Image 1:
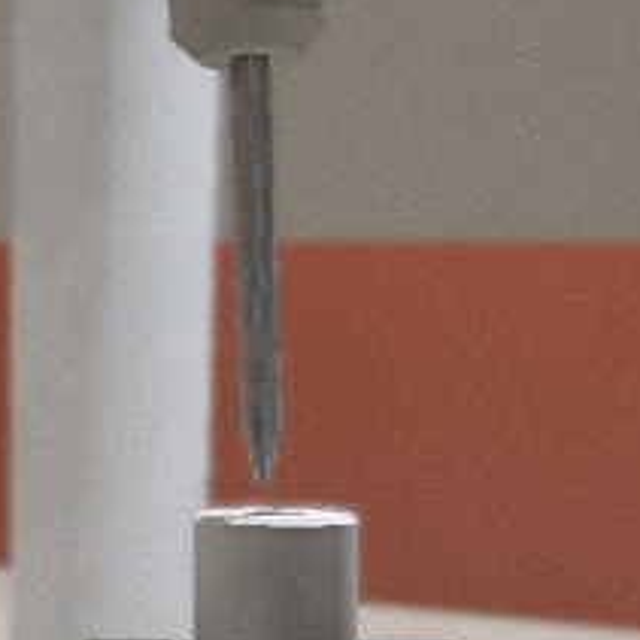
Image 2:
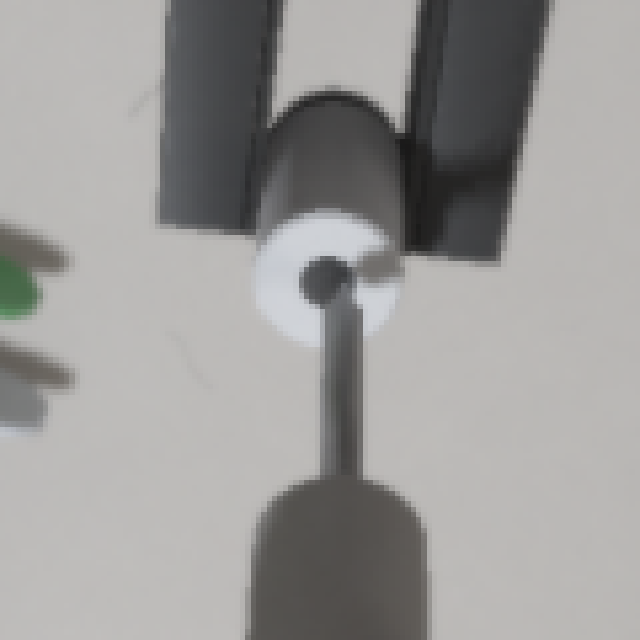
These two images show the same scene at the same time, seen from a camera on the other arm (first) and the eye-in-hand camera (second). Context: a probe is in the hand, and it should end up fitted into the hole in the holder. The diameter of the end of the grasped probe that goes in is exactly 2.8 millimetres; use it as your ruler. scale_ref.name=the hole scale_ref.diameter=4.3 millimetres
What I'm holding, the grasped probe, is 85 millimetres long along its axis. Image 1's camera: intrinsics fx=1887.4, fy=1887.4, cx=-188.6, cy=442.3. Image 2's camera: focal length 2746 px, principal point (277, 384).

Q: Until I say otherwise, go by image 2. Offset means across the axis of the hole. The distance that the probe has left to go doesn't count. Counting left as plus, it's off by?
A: -1 mm
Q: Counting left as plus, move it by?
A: 1 mm
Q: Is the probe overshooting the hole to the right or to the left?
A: right
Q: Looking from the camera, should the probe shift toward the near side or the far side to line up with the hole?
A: Far side
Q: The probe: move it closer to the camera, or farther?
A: Farther
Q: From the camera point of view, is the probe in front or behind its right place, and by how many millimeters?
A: In front, 1 mm
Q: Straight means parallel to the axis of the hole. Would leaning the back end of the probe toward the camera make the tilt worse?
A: No
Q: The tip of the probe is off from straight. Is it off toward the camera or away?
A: toward
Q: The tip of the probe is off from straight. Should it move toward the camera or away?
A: away
